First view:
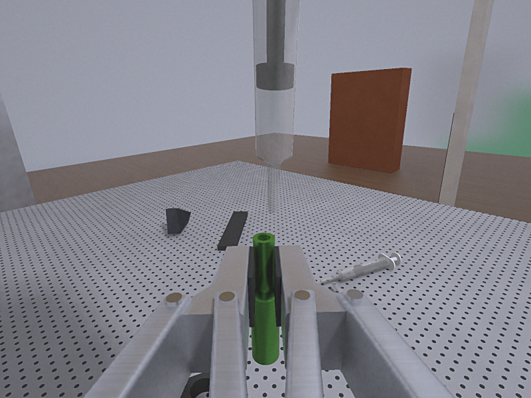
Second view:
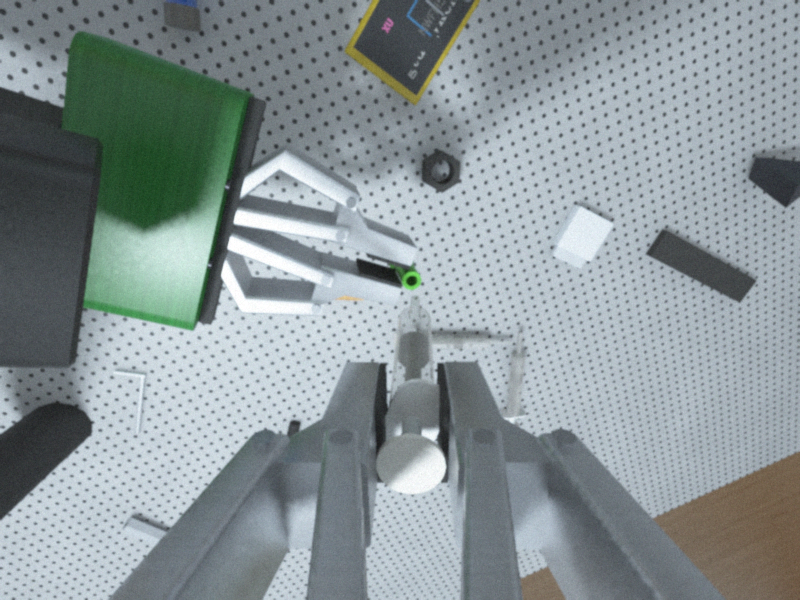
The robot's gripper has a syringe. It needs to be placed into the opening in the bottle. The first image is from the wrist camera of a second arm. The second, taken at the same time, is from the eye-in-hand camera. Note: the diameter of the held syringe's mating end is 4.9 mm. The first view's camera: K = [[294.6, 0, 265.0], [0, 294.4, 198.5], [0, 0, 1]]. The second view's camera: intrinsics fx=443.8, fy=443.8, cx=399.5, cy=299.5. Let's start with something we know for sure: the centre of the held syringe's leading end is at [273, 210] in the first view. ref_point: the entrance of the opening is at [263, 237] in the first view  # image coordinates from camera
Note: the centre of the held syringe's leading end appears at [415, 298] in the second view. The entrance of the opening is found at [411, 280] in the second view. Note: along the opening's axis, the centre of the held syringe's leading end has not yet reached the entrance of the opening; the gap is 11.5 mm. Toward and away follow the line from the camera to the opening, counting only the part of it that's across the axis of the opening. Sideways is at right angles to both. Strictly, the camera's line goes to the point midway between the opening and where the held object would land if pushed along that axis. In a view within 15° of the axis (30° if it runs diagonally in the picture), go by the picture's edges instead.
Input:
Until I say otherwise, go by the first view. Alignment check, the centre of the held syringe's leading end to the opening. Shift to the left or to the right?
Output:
left
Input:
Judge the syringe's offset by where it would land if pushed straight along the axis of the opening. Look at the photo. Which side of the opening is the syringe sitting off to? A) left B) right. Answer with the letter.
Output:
B
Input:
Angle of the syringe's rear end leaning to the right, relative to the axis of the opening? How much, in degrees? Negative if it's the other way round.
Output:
1
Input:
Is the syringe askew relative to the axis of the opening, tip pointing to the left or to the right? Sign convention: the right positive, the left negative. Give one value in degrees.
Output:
-1
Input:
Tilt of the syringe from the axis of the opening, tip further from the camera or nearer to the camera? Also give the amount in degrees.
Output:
14° further
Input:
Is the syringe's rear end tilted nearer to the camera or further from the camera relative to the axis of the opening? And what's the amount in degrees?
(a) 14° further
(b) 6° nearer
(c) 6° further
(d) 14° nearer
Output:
d
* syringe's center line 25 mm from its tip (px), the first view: [274, 152]
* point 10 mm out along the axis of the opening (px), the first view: [263, 214]
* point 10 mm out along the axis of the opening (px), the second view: [416, 289]
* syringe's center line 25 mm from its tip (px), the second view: [414, 321]
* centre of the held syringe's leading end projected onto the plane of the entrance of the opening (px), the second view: [410, 288]
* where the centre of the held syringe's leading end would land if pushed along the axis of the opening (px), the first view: [273, 236]
